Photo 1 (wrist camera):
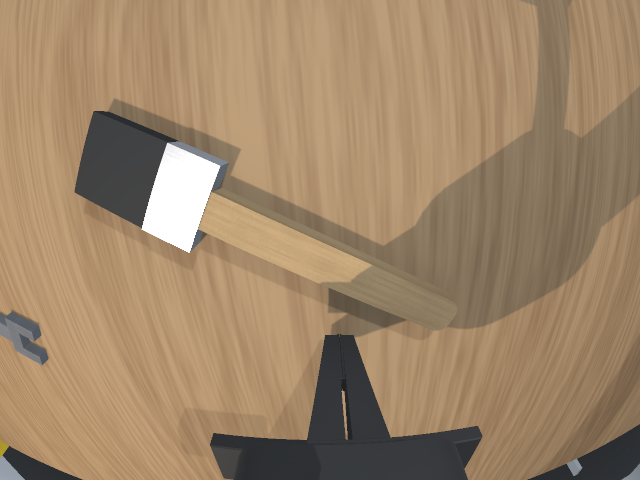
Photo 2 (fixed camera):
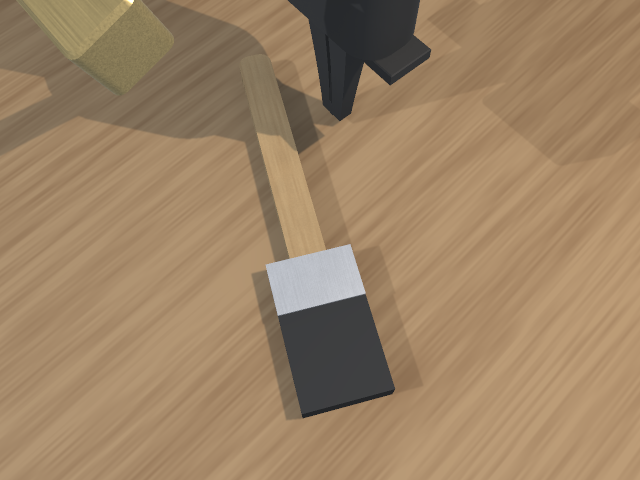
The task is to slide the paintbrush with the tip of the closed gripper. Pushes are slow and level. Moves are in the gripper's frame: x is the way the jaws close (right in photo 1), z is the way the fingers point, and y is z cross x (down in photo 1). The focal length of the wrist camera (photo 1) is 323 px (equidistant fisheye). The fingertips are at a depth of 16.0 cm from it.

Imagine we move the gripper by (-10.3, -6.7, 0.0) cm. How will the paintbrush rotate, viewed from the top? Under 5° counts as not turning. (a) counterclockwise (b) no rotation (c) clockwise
b

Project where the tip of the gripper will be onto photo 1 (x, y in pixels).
(128, 214)
